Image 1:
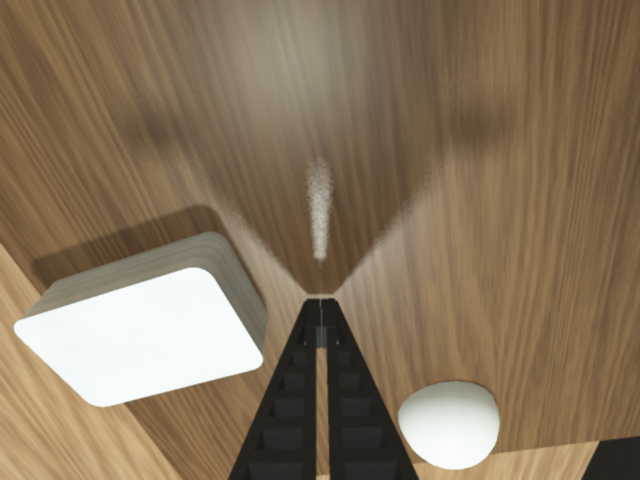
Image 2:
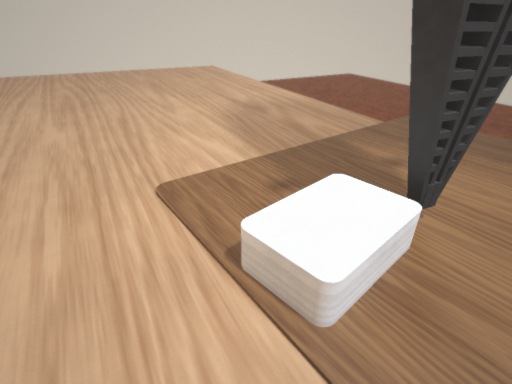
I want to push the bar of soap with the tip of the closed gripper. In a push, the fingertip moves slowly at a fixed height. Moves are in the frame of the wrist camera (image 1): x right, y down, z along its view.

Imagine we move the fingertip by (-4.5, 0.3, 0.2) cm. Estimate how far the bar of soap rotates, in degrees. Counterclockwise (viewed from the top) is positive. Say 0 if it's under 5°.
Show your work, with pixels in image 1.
The push goes from (321, 308) to (213, 315).
In image 1, it goes mostly left.
The center of mass is at (153, 323).
The push's line passes through the center of mass.
Pushing left, through the center of mass, slides it with almost no turn.
Answer: 0

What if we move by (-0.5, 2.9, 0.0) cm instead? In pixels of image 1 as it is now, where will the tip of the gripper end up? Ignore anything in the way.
(309, 379)
